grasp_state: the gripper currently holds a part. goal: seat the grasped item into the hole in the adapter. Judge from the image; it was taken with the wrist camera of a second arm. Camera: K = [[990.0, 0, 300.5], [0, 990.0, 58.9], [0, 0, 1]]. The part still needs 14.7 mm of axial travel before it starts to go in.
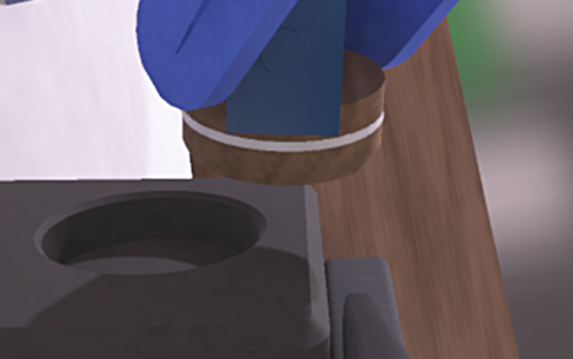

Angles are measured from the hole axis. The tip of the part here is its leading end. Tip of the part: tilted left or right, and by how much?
Left by 2°

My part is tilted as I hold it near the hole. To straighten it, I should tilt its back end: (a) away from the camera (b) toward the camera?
a

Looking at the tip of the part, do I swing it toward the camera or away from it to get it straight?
Toward

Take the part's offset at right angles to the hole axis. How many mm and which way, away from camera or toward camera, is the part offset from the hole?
5 mm toward the camera.

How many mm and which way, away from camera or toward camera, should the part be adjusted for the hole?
5 mm away from the camera.
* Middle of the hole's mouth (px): [152, 227]
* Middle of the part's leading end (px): [281, 143]
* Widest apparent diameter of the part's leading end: 188 px
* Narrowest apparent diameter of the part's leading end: 77 px
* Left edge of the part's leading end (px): [186, 143]
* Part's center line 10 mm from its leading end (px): [283, 82]
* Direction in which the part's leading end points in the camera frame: [-0.04, 0.94, 0.33]
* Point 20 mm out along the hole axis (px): [147, 105]
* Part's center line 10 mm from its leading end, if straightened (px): [280, 79]
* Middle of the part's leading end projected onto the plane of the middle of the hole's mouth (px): [282, 234]
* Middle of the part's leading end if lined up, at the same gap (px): [149, 138]
